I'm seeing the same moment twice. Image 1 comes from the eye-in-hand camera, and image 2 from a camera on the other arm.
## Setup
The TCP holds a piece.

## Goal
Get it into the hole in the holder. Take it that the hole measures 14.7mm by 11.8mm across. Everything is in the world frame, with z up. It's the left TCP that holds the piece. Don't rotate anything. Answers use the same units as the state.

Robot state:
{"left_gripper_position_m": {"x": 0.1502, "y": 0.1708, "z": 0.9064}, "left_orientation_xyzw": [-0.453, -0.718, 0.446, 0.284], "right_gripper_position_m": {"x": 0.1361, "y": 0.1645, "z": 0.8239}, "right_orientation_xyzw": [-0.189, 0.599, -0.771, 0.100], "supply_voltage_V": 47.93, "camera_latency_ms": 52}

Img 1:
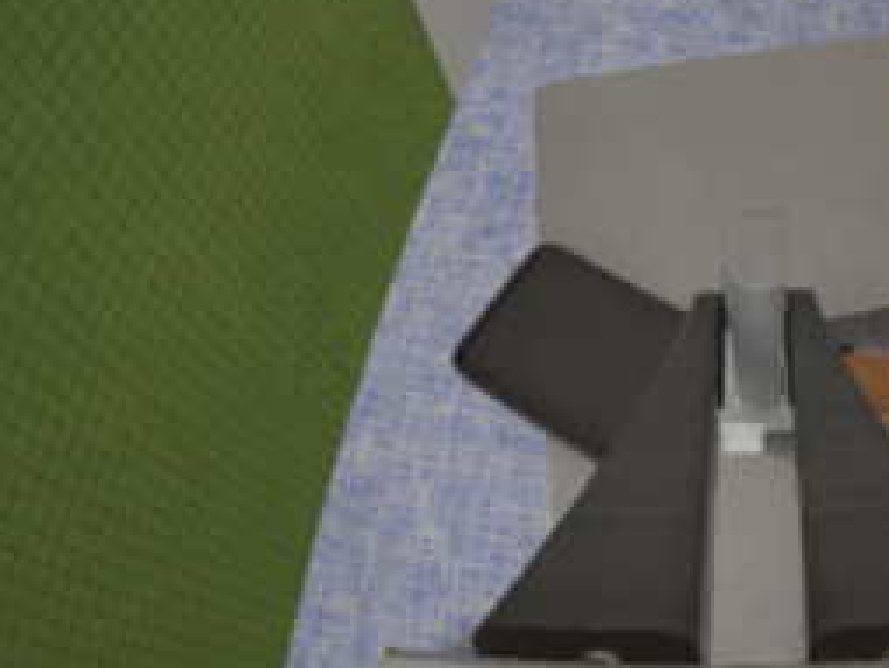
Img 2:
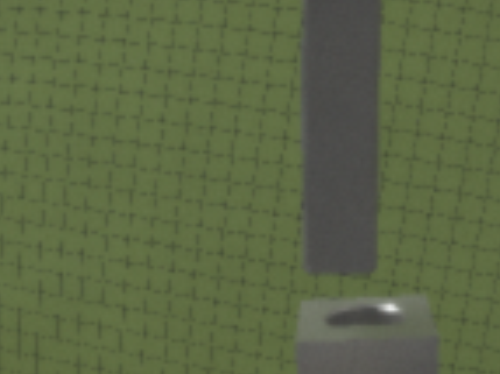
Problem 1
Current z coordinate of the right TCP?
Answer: 0.8239
